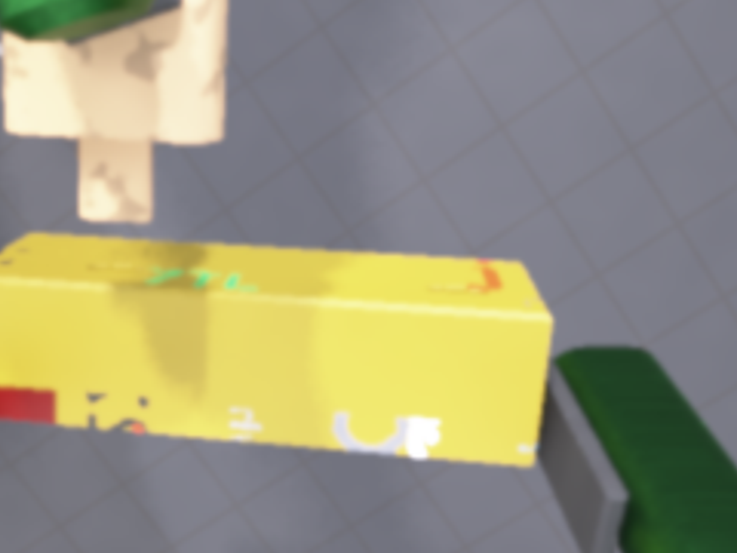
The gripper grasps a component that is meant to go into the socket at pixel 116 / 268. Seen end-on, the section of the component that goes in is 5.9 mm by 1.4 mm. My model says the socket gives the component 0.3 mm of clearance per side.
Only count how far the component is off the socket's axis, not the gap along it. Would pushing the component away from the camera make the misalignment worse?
No
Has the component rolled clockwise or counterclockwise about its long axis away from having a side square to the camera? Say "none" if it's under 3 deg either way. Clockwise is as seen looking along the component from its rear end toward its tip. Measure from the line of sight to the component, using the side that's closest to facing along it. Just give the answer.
clockwise
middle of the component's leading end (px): (116, 218)
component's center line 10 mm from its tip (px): (115, 90)
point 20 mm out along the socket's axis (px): (113, 80)
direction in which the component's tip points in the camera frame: [-0.04, 0.95, 0.31]
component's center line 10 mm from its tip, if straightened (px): (113, 90)
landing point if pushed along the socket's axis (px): (118, 347)
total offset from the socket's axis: 25.8 mm
